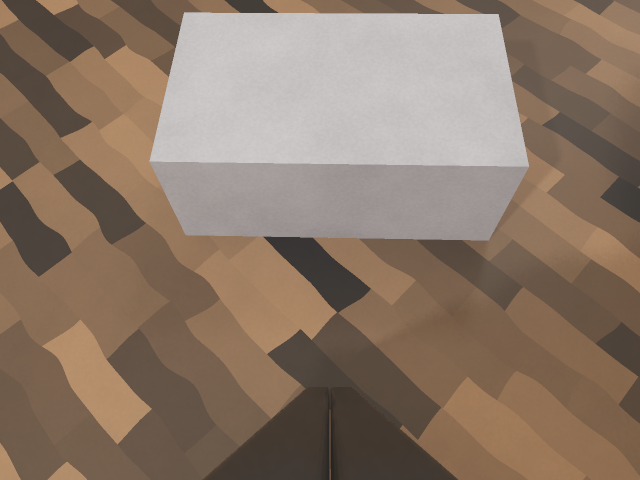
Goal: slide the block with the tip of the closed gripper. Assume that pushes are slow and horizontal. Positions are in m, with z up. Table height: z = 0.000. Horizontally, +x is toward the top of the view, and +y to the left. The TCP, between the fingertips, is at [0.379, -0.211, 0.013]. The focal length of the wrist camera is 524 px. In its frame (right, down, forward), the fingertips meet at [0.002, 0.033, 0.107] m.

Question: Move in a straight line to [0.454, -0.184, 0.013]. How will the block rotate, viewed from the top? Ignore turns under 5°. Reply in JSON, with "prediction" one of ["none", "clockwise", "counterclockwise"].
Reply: {"prediction": "clockwise"}
